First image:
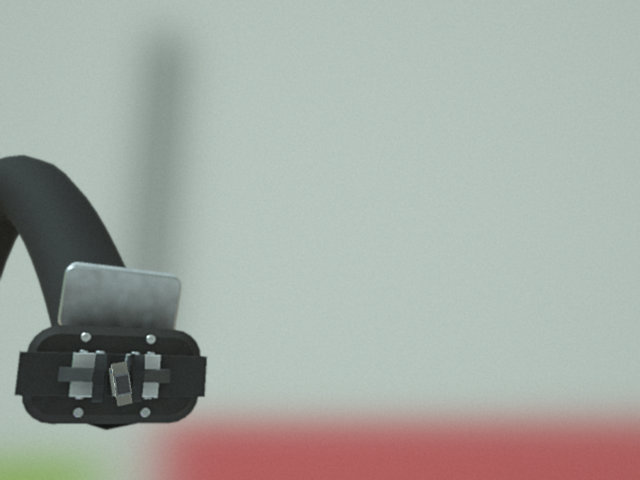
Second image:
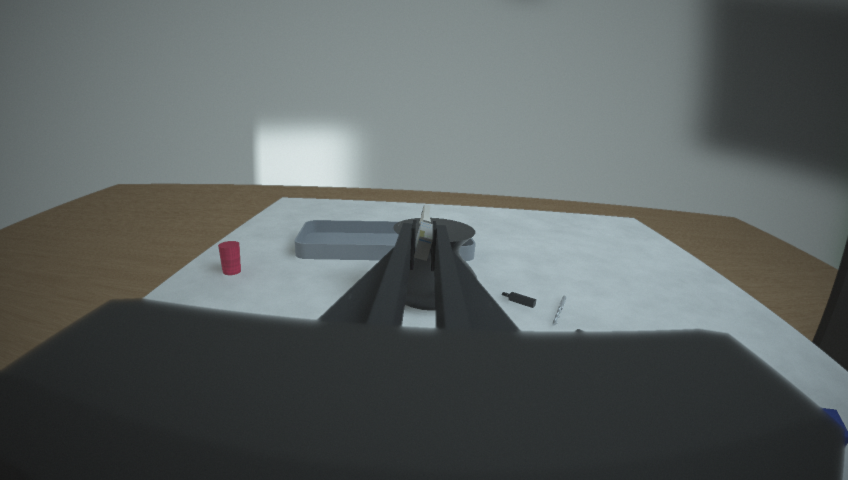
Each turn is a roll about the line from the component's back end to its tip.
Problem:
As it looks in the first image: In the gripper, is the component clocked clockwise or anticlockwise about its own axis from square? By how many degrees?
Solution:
13 degrees anticlockwise
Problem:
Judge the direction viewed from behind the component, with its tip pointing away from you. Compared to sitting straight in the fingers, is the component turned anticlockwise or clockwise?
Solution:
Clockwise
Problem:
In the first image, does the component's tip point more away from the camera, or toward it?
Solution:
Toward
